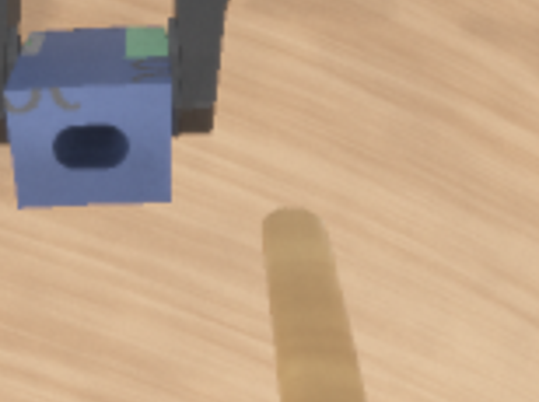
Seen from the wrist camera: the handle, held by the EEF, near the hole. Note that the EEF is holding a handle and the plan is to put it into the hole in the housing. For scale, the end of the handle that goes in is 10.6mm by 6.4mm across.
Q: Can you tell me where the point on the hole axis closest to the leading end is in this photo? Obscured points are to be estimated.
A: (87, 171)
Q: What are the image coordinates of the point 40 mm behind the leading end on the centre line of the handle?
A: (317, 366)
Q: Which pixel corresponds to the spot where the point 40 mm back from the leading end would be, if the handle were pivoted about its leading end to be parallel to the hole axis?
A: (333, 367)
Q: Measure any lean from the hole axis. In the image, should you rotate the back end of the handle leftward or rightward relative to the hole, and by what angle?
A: Rightward, 3°
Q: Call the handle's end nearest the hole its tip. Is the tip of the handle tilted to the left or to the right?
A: The tip is tilted to the right.
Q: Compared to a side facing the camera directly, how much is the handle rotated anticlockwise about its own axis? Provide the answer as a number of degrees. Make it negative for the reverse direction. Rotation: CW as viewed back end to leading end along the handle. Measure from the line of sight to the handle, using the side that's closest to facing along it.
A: -14
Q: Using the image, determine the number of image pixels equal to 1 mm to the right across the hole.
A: 6.1
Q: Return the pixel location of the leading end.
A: (291, 217)
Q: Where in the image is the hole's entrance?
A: (90, 147)
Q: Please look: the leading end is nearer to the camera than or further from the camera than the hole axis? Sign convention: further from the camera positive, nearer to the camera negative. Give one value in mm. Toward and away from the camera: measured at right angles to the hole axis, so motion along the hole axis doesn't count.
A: 12
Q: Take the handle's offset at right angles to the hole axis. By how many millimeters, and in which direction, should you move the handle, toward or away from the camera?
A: 12 mm toward the camera
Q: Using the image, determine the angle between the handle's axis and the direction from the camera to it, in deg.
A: 29 degrees
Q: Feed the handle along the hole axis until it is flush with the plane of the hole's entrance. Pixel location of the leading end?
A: (283, 191)
